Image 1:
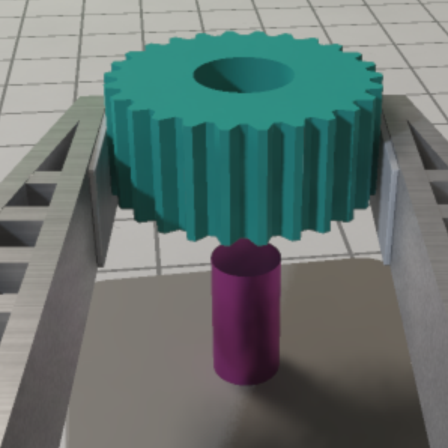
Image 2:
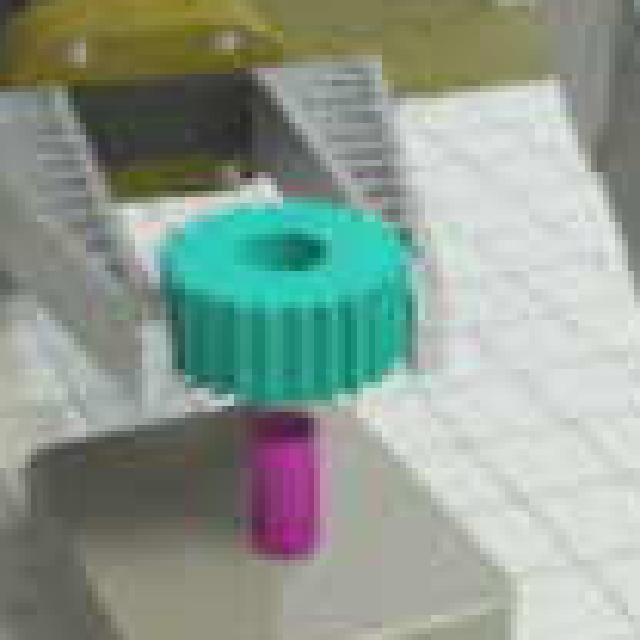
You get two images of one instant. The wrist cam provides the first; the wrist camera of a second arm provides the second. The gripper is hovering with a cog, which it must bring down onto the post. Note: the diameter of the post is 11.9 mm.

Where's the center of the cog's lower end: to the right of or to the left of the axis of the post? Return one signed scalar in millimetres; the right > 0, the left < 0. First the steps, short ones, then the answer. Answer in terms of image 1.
Leading end at (244, 178), post at (246, 257)
Gap along the axis ≈ 15.3 mm
Pushed straight on, it lands at (244, 259)
Its miss has a component of 1.6 px to the left
Scale that way ≈ 5.97 px/mm
Offset = 1.6 / 5.97 = 0.3 mm
Answer: -0.3

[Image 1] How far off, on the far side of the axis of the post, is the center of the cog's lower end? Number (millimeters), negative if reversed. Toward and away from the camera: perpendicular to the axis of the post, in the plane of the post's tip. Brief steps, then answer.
Image 1: leading end at (244, 178), post at (246, 257)
Image 2: leading end at (283, 344), post at (284, 426)
Let g be the gap along the axis, d the offset away from image 1's camera, and s the offset to the right in image 1
s ≈ -0.3 mm
In image 1 it looks 12.5 mm out along the axis: 0.84 g + 0.55 d = 12.5
In image 2 it looks 13.7 mm out along the axis: 0.87 g - 0.48 d - 0.12 s = 13.7
Solving: g = 15.3 mm, d = -0.7 mm
Answer: -0.7

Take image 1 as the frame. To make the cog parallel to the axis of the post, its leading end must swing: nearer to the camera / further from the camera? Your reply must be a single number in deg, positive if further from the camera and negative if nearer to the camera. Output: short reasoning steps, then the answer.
If it were straight, the cog would be seen about 62° from end-on
It's seen about 63° from end-on
Its rear end leans 63 - 62 = 1° further from the camera, so its leading end points nearer to the camera
Answer: 1

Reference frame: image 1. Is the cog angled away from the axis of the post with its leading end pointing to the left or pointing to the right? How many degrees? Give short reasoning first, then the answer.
Leading end at (244, 178)
10 mm back along its center line: (244, 121)
If it were straight, that would be at (243, 121)
The difference has a component of 0.1 px to the right
At about 6.47 px/mm, that's 0.1 / 6.47 = 0.0 mm
Its rear end leans asin(0.0 / 10) = 0° that way
Answer: 0 degrees
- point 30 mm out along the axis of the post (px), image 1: (245, 92)
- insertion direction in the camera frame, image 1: [-0.01, 0.87, 0.49]
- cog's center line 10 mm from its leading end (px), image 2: (283, 292)
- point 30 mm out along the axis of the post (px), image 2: (282, 268)
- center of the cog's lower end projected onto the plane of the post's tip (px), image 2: (284, 424)
